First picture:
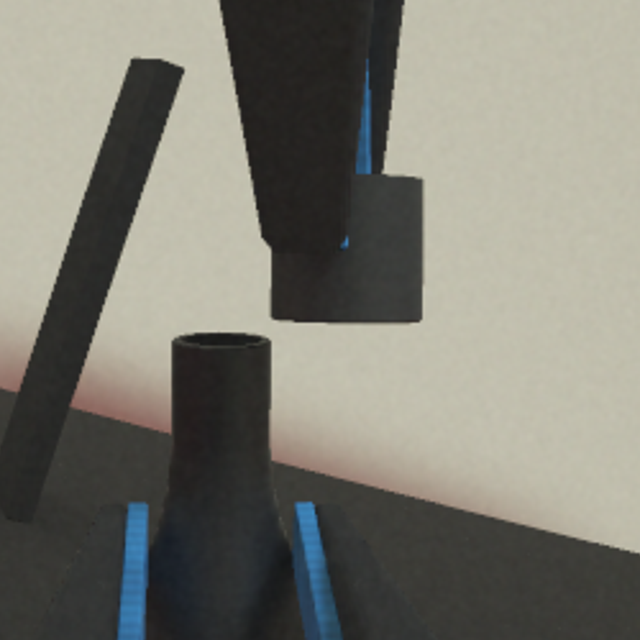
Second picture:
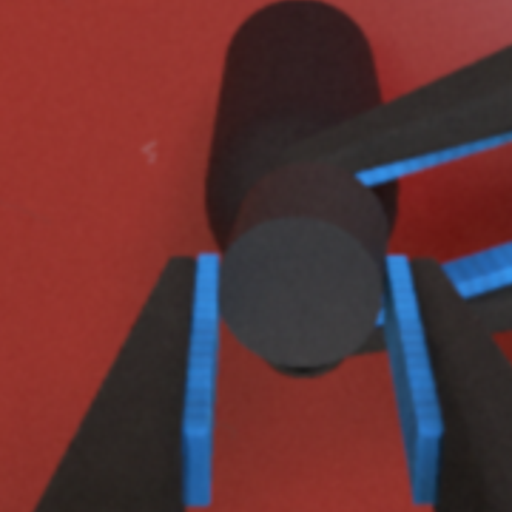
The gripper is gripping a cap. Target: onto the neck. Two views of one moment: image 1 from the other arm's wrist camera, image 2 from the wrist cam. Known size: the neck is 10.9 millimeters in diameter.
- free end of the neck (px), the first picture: (221, 339)
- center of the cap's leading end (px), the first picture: (346, 320)
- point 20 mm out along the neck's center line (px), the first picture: (222, 155)
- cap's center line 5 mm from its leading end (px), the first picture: (346, 273)
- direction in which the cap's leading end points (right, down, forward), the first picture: [-0.01, 1.00, 0.05]
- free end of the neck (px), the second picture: (304, 336)
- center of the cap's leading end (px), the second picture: (312, 232)
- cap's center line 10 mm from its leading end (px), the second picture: (303, 272)
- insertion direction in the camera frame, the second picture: [0.00, -0.29, 0.96]
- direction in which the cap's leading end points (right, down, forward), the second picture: [0.10, -0.30, 0.95]
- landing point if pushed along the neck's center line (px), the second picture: (312, 222)
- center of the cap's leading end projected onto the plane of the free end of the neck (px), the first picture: (345, 345)
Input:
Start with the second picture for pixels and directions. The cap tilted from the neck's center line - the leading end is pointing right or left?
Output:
right
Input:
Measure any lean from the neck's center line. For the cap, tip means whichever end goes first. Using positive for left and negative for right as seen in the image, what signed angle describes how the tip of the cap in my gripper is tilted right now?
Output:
-6°
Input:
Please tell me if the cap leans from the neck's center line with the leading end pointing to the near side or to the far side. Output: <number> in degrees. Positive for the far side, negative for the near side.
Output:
-1
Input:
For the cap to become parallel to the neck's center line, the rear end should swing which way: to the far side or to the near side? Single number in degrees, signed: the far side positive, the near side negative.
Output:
-1
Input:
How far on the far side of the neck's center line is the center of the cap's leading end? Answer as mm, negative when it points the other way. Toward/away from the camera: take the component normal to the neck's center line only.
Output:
-13.7
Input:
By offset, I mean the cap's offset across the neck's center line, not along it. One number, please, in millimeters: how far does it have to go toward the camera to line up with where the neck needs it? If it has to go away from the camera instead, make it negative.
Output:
-13.7 mm
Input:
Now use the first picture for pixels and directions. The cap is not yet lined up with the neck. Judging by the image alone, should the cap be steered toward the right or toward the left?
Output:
Toward the left
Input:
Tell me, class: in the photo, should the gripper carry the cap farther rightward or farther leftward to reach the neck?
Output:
It should carry it farther leftward.
